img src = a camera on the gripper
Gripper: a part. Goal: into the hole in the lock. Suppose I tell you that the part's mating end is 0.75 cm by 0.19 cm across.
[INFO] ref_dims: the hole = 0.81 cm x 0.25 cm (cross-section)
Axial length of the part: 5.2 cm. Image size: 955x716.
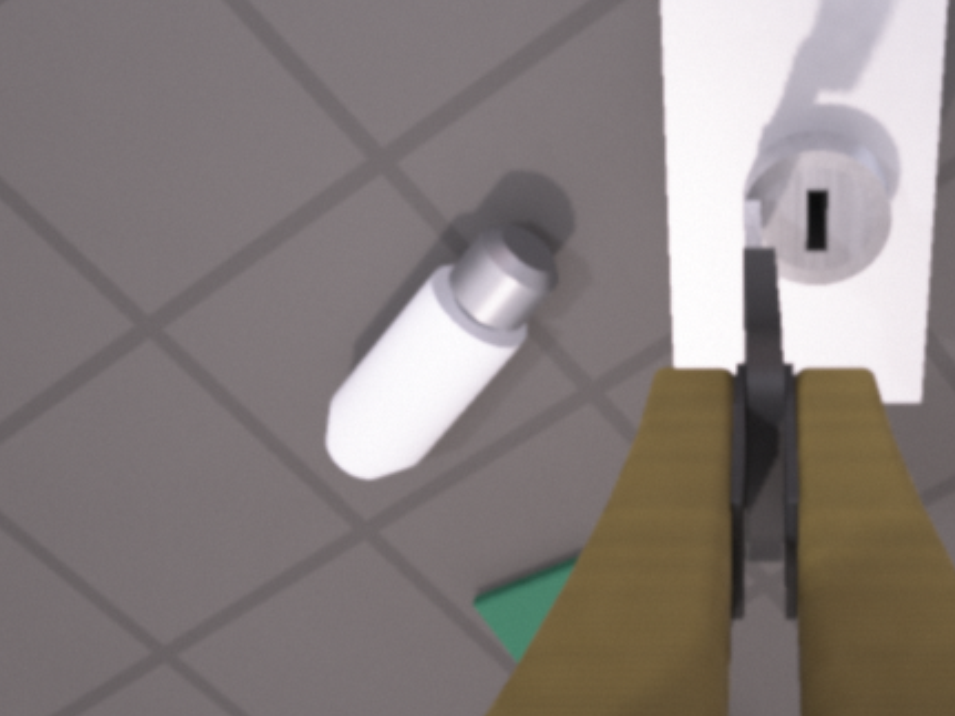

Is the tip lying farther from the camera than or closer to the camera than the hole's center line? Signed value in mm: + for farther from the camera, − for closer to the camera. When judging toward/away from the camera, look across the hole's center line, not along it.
-1

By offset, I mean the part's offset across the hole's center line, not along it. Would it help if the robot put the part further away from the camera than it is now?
Yes

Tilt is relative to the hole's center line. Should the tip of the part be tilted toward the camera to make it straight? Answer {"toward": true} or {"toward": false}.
{"toward": true}

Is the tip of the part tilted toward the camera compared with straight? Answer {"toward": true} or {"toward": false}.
{"toward": false}

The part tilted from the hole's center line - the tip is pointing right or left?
left

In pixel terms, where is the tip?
(751,214)

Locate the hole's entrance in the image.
(817,220)

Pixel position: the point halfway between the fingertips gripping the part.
(764,418)

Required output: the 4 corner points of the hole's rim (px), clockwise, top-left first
(806,188), (828,188), (827,250), (805,250)

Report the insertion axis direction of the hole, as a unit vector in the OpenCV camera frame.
[0.00, -0.45, 0.89]

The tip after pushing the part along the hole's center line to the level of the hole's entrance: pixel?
(751,214)

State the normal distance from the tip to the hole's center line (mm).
8 mm
